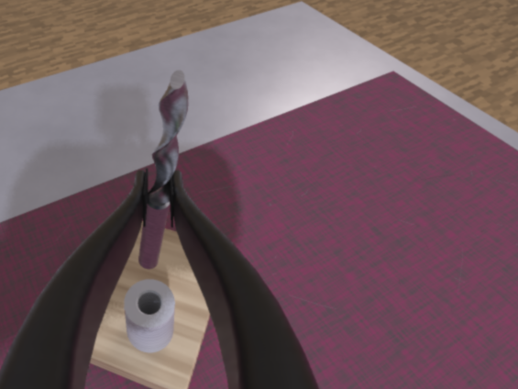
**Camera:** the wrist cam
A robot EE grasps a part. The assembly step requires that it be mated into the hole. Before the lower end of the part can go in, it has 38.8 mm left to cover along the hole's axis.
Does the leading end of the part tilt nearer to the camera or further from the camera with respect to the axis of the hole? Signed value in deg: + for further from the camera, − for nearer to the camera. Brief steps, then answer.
Leading end at (148, 260)
50 mm back along its center line: (160, 186)
If it were straight, that would be at (146, 180)
The difference has a component of 6.0 px nearer to the camera
At about 2.25 px/mm, that's 6.0 / 2.25 = 2.7 mm
Its upper end leans asin(2.7 / 50) = 3° that way, so its leading end points further from the camera
So: +3

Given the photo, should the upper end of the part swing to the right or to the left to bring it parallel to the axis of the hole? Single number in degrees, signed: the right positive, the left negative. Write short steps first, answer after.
Leading end at (148, 260)
50 mm back along its center line: (160, 186)
If it were straight, that would be at (146, 180)
The difference has a component of 13.8 px to the right
At about 2.96 px/mm, that's 13.8 / 2.96 = 4.7 mm
Its upper end leans asin(4.7 / 50) = 5° that way, so its leading end points to the left
So: -5

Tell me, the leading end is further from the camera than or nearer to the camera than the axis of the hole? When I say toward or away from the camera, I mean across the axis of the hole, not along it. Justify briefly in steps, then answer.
Leading end at (148, 260), hole at (149, 302)
Gap along the axis ≈ 38.8 mm
Pushed straight in, it lands at (149, 306)
Its miss has a component of 3.6 px nearer to the camera
Scale that way ≈ 2.02 px/mm
Offset = 3.6 / 2.02 = 1.8 mm
So: nearer

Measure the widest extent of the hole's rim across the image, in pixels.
24 px

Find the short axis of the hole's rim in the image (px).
22 px

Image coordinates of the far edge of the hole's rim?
(149, 291)

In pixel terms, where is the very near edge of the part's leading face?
(148, 268)

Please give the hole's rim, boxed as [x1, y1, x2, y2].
[137, 291, 161, 313]
